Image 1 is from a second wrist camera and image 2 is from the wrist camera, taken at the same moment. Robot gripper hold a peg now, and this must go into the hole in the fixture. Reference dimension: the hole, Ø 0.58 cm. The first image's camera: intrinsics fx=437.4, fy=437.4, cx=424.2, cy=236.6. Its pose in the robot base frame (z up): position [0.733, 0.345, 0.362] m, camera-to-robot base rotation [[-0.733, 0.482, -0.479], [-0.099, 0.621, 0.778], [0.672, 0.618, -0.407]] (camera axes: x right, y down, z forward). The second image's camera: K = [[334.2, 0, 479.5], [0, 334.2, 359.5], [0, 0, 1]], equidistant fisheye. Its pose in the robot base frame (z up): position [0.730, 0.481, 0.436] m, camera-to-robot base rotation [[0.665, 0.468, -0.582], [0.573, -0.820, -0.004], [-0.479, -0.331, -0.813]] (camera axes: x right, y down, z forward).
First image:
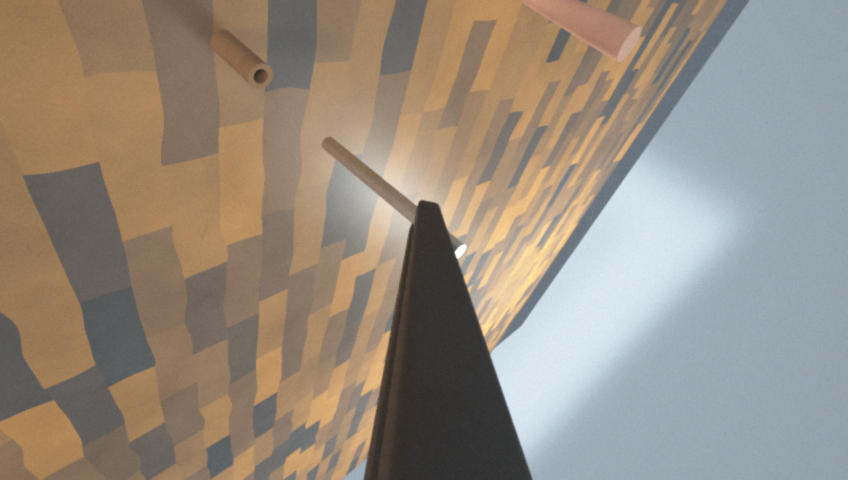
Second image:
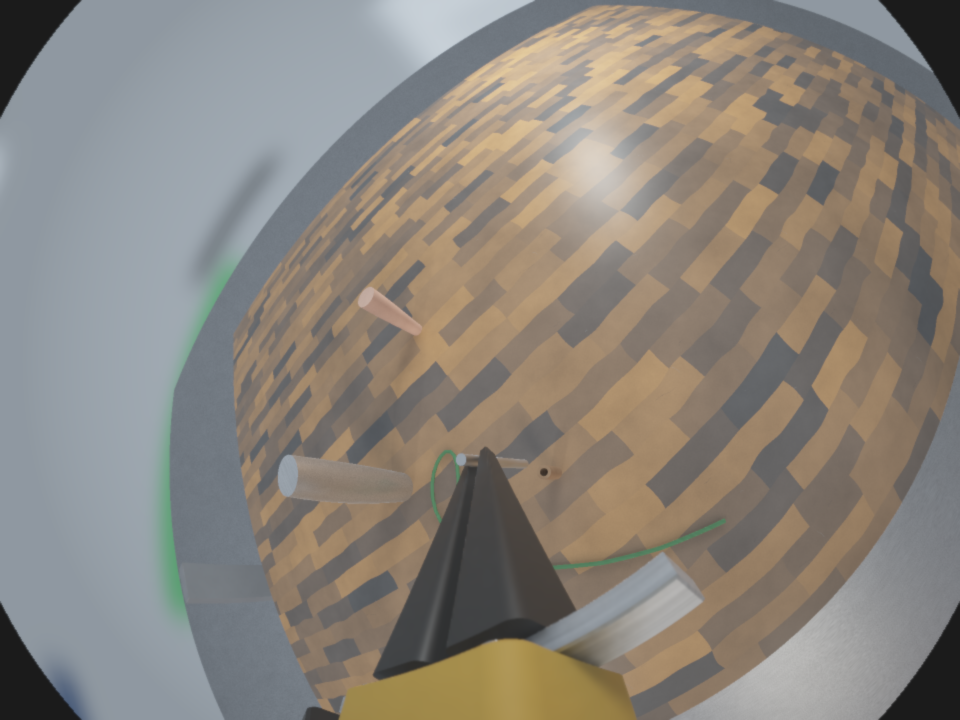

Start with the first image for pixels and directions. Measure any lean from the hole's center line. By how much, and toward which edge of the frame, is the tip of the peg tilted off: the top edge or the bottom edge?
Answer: 2° toward the bottom edge
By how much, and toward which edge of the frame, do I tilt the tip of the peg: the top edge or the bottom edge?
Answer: 2° toward the top edge
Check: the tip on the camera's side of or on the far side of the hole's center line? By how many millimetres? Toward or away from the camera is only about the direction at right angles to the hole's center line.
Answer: 3.5 mm to the far side
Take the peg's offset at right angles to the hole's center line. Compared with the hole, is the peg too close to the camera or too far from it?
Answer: Too far
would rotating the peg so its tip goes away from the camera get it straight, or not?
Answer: no
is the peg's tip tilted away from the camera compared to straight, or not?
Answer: yes
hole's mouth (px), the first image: x=260, y=76
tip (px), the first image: x=327, y=143
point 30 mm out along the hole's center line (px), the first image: x=305, y=116
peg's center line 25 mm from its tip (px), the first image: x=373, y=180
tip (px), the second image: x=524, y=464
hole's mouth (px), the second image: x=543, y=472
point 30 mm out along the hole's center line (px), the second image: x=528, y=470
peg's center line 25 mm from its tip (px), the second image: x=504, y=462
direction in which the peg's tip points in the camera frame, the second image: [0.52, 0.29, 0.80]
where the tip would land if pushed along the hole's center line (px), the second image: x=546, y=467
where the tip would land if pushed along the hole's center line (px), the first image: x=263, y=84
